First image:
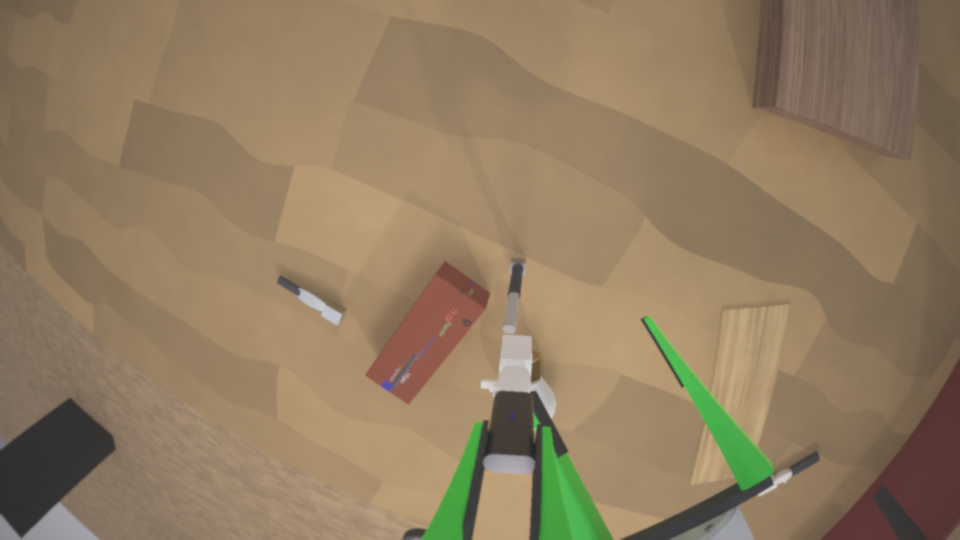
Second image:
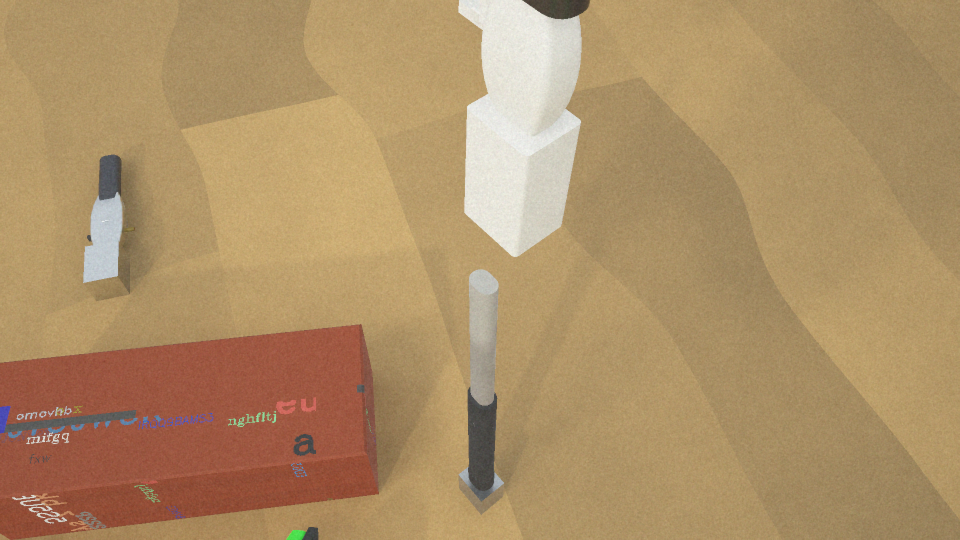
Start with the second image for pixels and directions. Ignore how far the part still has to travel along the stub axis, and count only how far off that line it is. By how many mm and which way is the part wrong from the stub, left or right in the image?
4.0 mm right
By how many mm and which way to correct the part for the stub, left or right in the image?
4.0 mm left
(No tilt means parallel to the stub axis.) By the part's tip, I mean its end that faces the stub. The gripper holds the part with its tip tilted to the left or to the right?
The tip is tilted to the left.
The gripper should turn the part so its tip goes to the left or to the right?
So the tip goes to the right.
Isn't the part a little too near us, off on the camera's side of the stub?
Yes
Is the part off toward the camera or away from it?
toward
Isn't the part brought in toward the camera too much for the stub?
Yes
